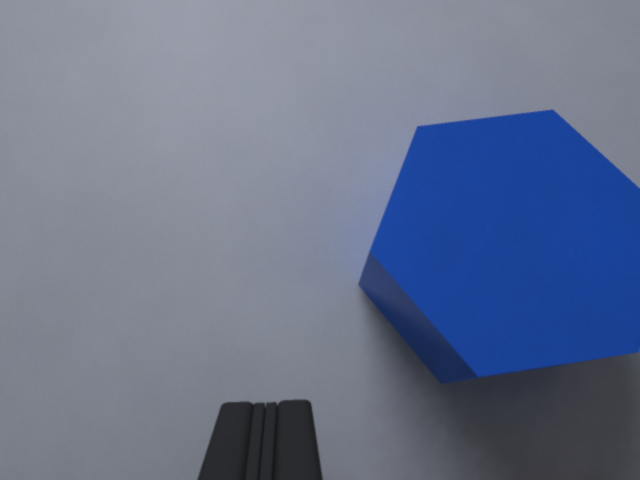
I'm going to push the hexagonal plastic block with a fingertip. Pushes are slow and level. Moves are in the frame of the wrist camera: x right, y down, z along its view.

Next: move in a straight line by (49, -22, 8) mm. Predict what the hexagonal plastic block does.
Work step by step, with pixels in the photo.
The push goes from (269, 439) to (490, 327).
In the photo, it goes mostly right.
The center of mass is at (494, 251). Projected to the push's height, it's at (486, 258).
The push's line passes below the center of mass.
Pushing right, below the center of mass, turns it counterclockwise.
Answer: It slides, and turns counterclockwise by about 25° (seen from above).
